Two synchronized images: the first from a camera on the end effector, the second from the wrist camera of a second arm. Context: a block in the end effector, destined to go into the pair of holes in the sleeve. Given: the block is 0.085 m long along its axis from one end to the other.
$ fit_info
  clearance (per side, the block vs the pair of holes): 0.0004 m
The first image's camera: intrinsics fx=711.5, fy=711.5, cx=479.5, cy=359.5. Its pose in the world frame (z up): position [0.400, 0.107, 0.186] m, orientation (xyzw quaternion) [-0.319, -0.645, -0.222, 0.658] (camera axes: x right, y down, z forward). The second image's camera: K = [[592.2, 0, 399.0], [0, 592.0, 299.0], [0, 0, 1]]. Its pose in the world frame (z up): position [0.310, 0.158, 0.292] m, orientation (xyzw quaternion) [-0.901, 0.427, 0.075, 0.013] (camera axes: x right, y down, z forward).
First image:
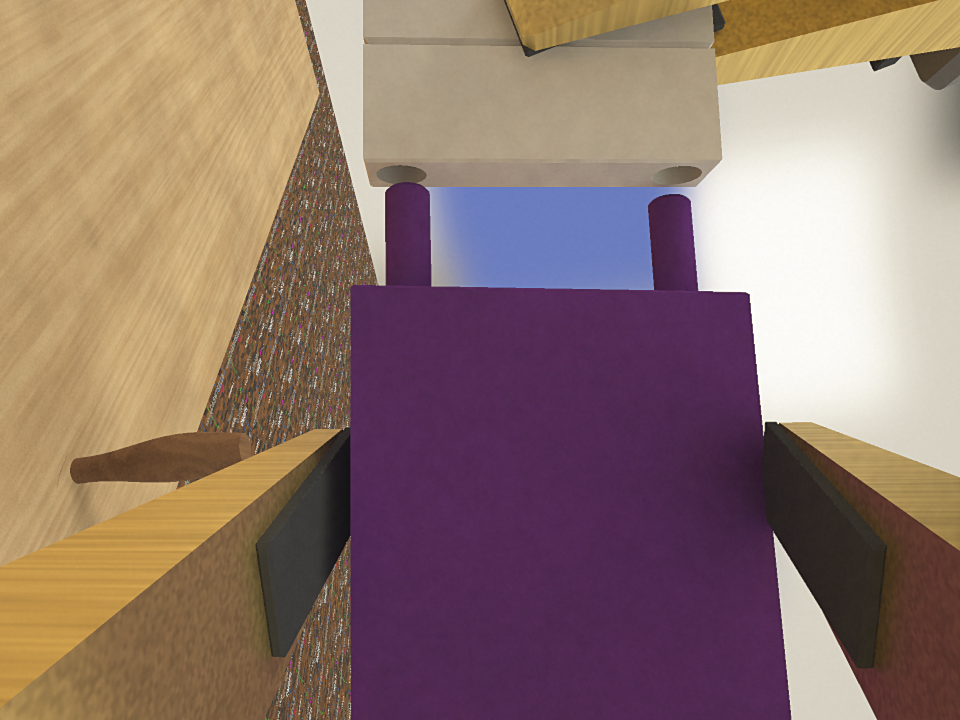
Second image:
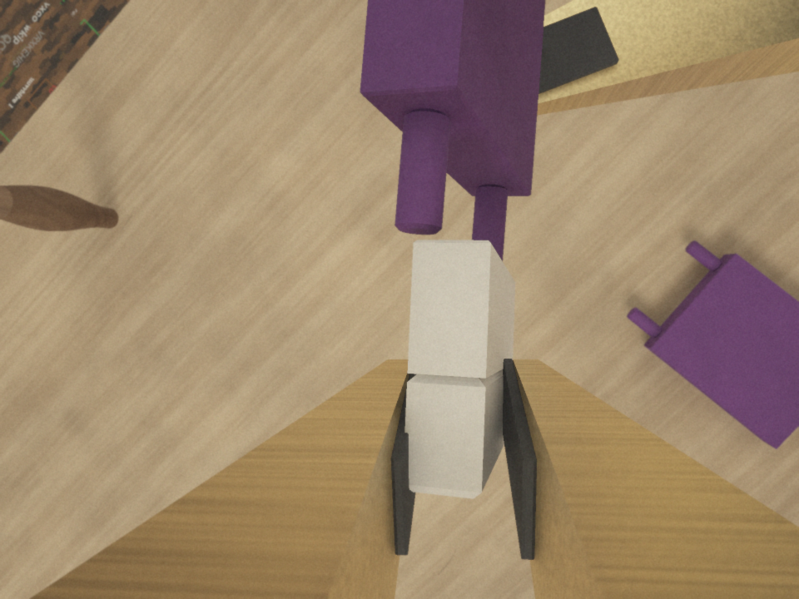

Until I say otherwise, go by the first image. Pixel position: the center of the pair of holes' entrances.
(540, 175)
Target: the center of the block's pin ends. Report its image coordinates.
(542, 195)
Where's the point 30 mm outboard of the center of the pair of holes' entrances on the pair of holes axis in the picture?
(547, 385)
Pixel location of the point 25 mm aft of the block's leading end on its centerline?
(550, 364)
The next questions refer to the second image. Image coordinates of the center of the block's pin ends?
(458, 252)
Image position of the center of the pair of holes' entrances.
(476, 264)
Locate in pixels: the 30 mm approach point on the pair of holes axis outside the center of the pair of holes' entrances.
(483, 85)
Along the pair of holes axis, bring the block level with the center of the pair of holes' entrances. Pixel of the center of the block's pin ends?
(457, 263)
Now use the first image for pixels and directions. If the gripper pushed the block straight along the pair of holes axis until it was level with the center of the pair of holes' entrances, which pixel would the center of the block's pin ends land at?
(542, 183)
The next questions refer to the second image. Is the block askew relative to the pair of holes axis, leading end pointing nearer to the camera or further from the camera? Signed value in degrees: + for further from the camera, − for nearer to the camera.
0.8
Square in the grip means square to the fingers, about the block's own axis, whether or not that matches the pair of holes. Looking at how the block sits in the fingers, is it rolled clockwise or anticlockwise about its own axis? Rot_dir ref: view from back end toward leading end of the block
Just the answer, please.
Clockwise
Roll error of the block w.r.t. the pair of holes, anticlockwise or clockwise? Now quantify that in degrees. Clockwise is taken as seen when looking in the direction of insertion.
6.9° clockwise
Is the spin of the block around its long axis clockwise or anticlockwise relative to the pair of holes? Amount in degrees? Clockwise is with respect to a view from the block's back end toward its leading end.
6.9° clockwise
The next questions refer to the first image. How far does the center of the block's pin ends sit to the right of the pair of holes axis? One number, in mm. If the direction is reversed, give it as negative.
0.2
